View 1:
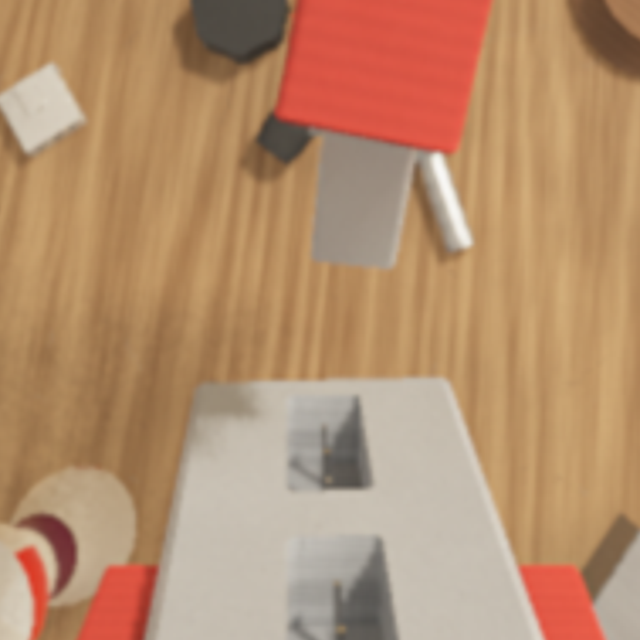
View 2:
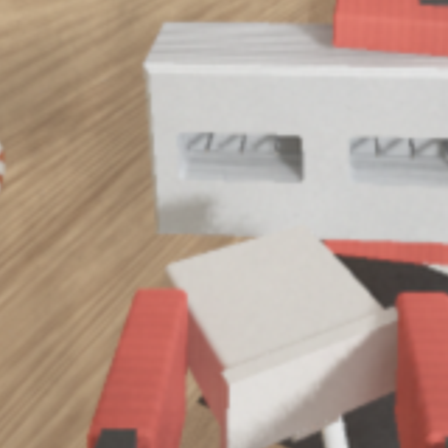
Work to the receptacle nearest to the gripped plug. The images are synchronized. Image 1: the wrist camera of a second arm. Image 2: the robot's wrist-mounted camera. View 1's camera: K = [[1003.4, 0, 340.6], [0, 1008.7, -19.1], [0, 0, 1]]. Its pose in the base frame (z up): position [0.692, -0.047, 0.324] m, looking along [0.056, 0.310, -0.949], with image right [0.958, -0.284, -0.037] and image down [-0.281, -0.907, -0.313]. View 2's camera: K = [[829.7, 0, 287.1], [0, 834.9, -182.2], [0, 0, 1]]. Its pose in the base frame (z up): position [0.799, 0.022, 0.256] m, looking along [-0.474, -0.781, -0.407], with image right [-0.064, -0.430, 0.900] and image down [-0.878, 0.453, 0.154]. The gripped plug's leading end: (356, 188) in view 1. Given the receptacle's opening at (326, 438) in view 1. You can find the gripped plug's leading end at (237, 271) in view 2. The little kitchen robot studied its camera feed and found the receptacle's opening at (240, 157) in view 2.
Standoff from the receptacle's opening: 29 mm

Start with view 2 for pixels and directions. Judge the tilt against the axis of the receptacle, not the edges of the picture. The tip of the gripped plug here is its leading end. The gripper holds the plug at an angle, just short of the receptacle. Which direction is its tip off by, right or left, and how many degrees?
Left, 31.5 degrees

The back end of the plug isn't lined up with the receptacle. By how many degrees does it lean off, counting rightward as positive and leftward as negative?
+31.5°

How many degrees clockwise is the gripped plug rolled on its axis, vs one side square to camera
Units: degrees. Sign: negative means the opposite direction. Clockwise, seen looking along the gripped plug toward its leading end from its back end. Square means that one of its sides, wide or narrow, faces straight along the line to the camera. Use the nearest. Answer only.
32.2

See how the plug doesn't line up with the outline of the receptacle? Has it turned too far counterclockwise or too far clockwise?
clockwise

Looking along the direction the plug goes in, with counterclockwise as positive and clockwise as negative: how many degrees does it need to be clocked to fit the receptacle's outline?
4.6°
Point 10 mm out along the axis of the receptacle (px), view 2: (231, 196)
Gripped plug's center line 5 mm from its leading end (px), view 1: (361, 155)

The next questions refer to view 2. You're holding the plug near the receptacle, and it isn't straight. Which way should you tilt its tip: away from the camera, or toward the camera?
toward

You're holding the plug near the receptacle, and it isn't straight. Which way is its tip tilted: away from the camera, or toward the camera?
away
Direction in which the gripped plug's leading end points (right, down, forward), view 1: [-0.09, 0.81, 0.58]
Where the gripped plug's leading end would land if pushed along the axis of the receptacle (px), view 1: (355, 455)
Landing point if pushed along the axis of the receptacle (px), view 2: (261, 142)
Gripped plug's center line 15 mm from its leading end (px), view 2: (291, 346)
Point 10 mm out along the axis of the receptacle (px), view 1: (326, 350)
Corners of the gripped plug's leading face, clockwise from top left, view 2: (163, 264), (306, 221), (304, 278), (162, 326)

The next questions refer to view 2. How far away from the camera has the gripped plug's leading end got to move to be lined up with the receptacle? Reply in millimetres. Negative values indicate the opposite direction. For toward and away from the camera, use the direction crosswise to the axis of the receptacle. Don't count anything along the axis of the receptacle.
4

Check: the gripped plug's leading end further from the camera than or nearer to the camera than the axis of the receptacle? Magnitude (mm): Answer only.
4 mm nearer

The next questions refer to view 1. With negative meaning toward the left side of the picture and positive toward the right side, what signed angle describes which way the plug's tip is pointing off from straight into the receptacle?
-5.3°

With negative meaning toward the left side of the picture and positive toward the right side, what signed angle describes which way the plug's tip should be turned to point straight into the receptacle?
+5.3°
